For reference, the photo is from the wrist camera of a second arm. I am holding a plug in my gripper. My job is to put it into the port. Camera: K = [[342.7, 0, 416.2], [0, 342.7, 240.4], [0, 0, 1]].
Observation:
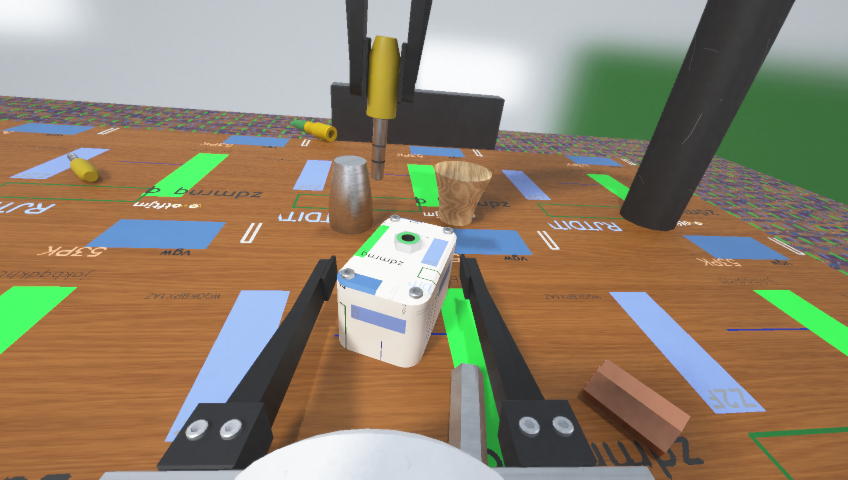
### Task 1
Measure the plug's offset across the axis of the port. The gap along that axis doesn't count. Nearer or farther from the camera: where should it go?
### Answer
nearer

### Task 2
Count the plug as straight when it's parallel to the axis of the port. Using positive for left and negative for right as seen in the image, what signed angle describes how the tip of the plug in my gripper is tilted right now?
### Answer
2°

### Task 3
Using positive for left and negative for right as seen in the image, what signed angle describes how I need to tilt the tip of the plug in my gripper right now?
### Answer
-2°

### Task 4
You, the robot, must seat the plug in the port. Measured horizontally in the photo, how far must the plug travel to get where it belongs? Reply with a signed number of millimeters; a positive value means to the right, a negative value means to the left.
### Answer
+16.6 mm

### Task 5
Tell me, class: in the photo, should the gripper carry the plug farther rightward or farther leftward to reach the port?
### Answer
It should carry it farther rightward.
